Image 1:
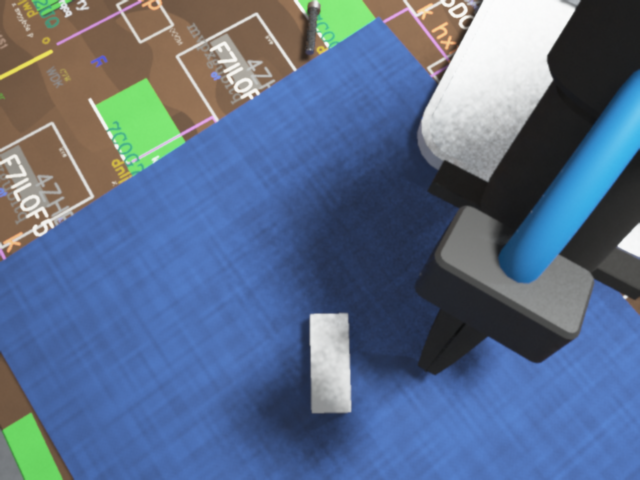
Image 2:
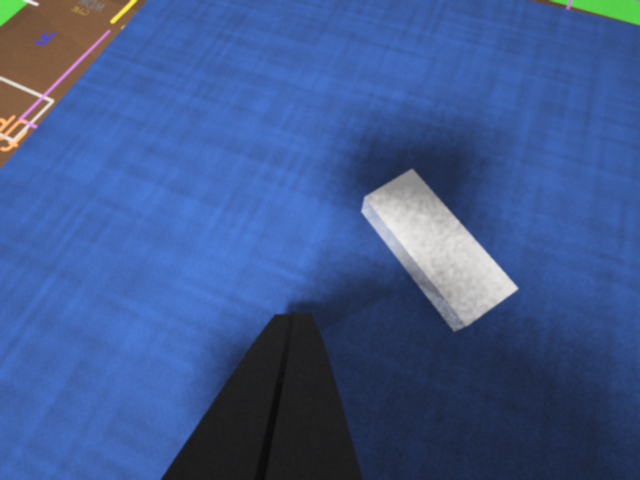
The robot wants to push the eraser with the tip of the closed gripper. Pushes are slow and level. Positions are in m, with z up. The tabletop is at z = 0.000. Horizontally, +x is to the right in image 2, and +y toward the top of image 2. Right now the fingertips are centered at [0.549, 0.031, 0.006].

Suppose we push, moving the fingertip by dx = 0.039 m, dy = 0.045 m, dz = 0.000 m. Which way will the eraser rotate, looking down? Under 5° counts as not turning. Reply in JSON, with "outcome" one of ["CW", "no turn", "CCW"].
{"outcome": "CW"}
